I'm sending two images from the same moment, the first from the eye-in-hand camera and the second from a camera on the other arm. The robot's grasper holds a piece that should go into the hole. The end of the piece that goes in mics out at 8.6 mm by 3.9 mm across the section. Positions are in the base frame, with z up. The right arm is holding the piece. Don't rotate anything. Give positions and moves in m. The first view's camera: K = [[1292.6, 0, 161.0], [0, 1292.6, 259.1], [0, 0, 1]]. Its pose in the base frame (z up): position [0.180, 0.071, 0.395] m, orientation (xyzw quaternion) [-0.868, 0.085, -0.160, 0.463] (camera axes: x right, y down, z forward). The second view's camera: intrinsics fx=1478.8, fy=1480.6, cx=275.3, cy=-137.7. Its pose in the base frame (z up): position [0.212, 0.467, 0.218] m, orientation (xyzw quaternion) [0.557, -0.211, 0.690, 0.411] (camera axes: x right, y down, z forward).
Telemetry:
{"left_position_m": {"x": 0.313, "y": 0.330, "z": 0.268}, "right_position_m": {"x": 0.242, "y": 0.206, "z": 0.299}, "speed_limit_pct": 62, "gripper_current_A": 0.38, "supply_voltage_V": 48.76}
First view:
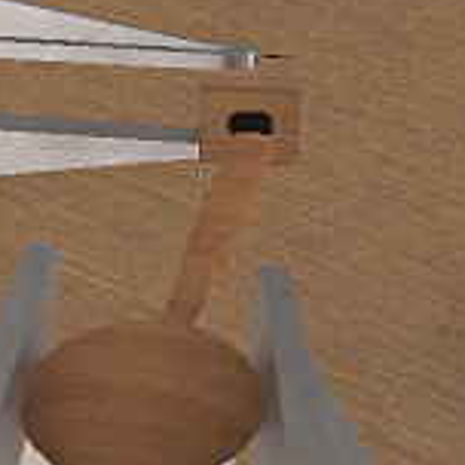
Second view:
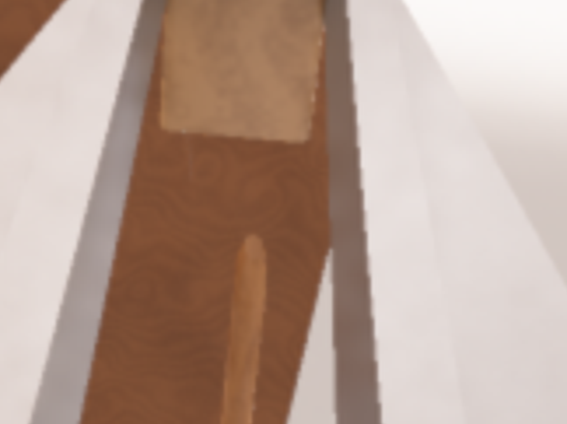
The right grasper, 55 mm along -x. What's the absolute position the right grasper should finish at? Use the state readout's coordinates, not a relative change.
{"x": 0.187, "y": 0.206, "z": 0.299}
